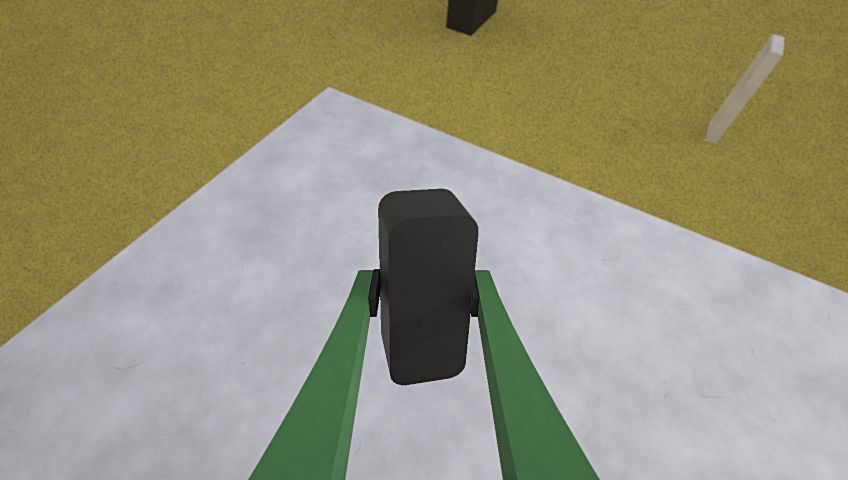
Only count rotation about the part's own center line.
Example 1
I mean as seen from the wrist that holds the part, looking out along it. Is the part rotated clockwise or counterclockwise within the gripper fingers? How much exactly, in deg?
1.6 degrees clockwise
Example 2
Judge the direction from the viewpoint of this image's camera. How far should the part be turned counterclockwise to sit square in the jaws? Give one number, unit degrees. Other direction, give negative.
+1.6
